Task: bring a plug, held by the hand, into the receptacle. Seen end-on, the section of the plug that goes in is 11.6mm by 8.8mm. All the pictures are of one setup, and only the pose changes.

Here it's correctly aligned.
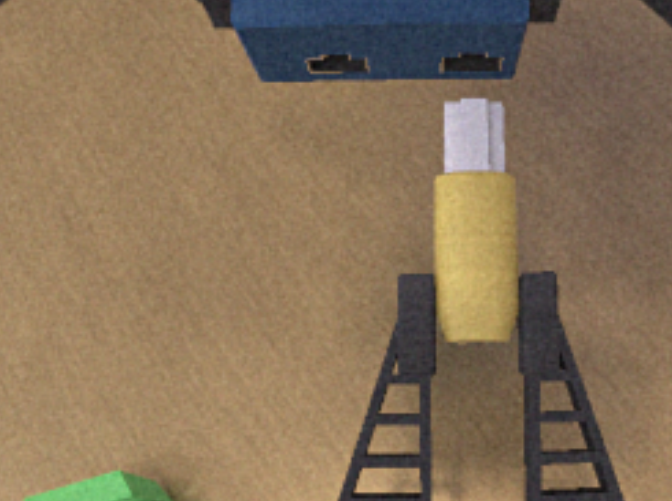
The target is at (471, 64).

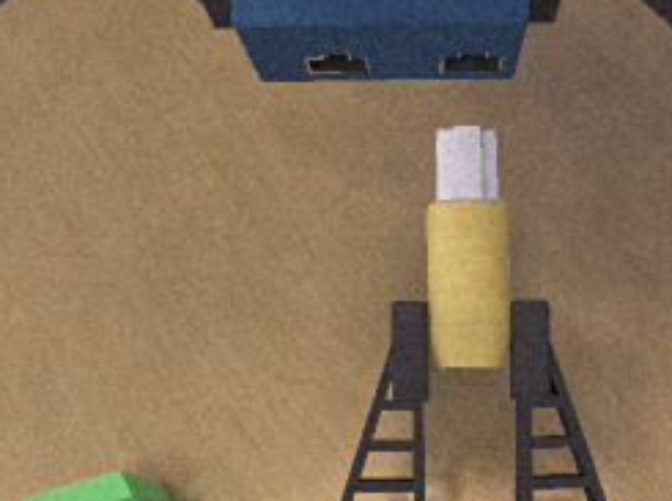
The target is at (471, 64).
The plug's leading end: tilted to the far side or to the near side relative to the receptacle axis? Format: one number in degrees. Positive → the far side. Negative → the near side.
0
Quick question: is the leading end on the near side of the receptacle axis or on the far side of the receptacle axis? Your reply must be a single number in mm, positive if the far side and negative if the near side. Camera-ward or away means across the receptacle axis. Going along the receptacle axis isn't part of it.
2
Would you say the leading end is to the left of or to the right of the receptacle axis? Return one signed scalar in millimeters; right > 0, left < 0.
-2
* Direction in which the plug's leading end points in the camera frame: [-0.01, -0.97, 0.23]

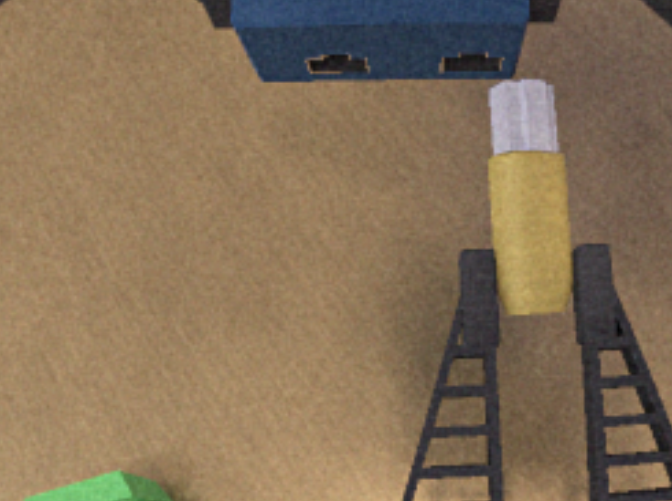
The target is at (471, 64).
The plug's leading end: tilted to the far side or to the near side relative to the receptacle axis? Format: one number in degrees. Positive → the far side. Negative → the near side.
-6
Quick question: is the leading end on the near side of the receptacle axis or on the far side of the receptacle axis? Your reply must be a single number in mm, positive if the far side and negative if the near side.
3
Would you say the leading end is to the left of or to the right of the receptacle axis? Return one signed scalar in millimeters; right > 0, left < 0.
10
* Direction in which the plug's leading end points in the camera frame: [-0.05, -0.99, 0.13]

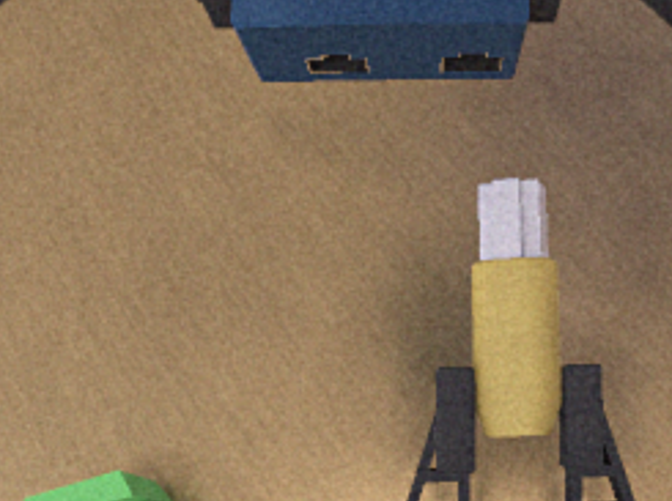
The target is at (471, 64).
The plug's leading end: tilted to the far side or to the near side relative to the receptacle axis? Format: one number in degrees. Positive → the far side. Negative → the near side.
0
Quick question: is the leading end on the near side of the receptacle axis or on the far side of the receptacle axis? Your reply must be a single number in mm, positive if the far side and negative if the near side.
-5
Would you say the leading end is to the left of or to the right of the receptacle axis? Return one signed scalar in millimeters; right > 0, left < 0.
7
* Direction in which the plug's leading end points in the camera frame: [-0.01, -0.97, 0.23]

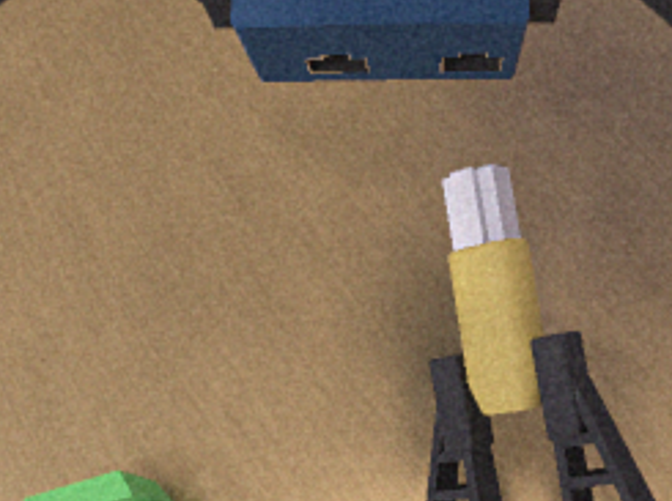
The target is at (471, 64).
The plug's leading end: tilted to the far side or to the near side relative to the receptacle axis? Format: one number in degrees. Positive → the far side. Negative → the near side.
-3
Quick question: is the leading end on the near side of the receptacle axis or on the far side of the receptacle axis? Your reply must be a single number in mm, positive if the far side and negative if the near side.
0
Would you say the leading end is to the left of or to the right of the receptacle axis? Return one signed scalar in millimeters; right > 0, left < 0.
0
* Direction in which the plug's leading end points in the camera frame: [-0.15, -0.97, 0.19]

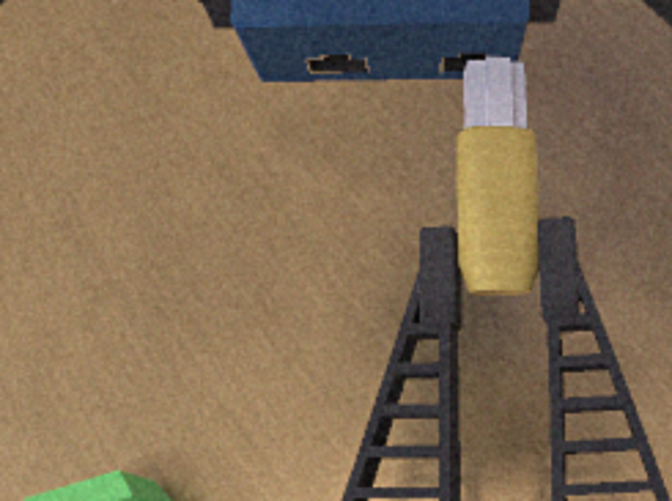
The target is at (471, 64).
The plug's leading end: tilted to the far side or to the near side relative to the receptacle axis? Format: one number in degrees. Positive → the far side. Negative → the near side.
0
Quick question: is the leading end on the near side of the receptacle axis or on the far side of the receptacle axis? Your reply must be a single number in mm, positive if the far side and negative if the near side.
1
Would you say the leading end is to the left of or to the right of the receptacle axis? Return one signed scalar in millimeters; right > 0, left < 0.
5
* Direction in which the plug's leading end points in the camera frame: [-0.01, -0.97, 0.23]
